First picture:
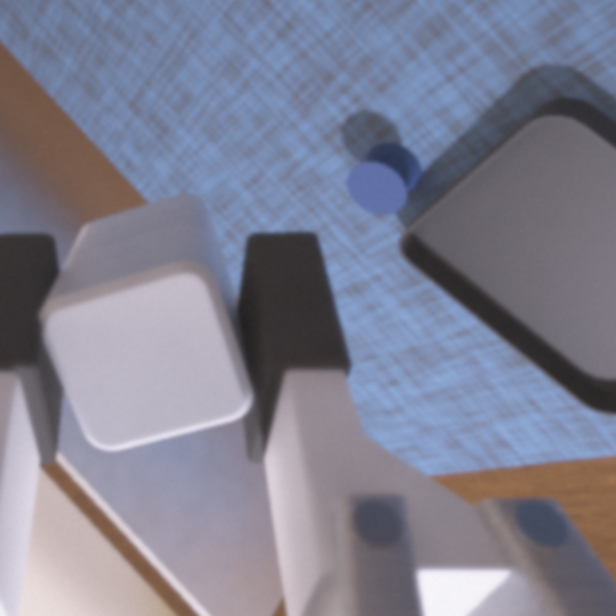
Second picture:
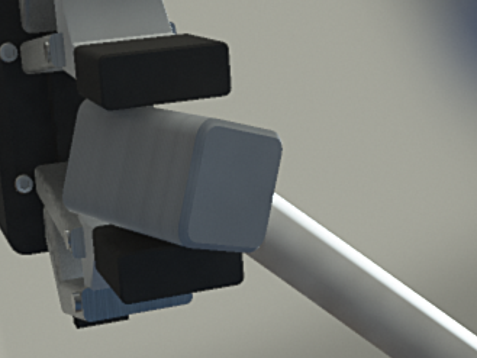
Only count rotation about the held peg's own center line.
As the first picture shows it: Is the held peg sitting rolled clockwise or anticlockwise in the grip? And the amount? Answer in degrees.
anticlockwise, 19°
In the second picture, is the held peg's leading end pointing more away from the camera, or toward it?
toward
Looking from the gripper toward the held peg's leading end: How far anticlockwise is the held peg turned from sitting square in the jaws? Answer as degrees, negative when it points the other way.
19
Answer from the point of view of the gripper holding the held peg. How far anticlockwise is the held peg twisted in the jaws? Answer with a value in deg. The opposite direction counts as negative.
19
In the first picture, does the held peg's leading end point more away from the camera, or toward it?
away
